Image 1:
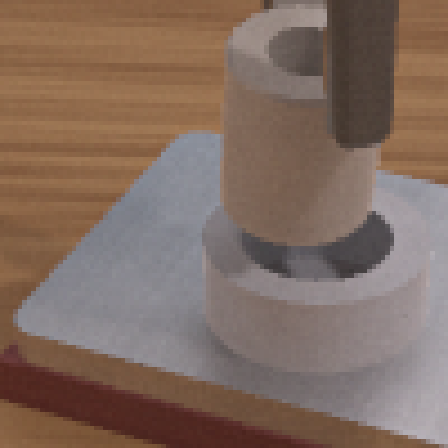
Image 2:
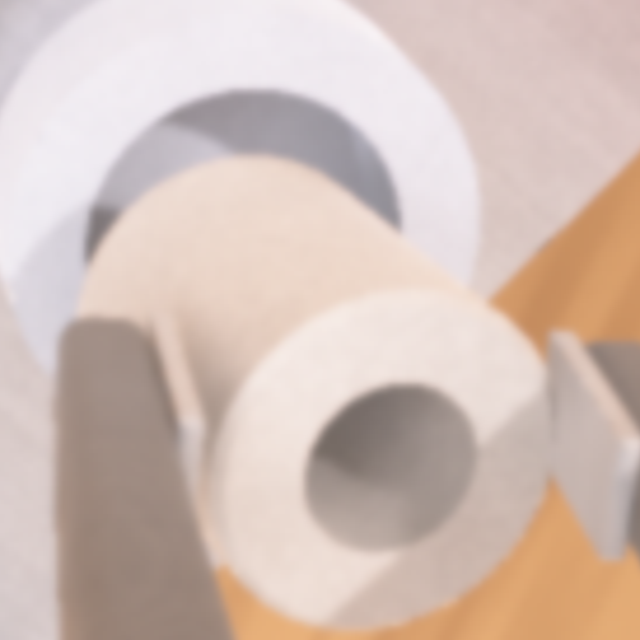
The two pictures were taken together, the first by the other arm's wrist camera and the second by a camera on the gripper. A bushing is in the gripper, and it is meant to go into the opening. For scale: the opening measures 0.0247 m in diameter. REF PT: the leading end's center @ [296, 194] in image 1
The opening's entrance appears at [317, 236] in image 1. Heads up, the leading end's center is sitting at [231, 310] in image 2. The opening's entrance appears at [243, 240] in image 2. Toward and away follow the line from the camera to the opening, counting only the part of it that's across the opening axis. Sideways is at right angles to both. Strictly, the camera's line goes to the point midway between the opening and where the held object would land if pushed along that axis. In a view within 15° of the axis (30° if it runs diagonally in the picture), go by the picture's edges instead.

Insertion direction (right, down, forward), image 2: [-0.05, -0.32, 0.95]
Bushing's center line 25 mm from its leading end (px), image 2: [373, 451]
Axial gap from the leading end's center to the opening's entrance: 7 mm
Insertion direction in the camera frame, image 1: [-0.02, 0.79, 0.61]
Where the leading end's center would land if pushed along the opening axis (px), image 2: [211, 275]
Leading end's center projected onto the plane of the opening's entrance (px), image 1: [295, 231]
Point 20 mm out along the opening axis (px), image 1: [319, 127]
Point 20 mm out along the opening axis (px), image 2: [307, 341]

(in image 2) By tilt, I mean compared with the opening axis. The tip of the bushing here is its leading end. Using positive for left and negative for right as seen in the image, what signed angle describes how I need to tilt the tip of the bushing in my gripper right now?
-7.7°

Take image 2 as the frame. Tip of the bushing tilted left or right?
Left
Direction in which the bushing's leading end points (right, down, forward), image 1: [-0.07, 0.69, 0.72]

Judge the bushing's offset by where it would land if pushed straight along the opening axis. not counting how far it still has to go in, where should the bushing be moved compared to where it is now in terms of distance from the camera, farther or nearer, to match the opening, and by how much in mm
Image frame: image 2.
nearer, 1 mm

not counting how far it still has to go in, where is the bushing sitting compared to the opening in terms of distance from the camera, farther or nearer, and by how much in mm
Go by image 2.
farther, 1 mm

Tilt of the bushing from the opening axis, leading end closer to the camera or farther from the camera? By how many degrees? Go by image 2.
Closer, 5.1 degrees
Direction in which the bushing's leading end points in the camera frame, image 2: [-0.21, -0.32, 0.92]
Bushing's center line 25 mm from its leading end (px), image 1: [307, 65]

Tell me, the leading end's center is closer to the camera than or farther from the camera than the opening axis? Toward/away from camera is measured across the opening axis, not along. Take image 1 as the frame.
Farther

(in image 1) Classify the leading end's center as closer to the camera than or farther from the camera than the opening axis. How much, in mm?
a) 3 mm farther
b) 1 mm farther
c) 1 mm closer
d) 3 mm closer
b
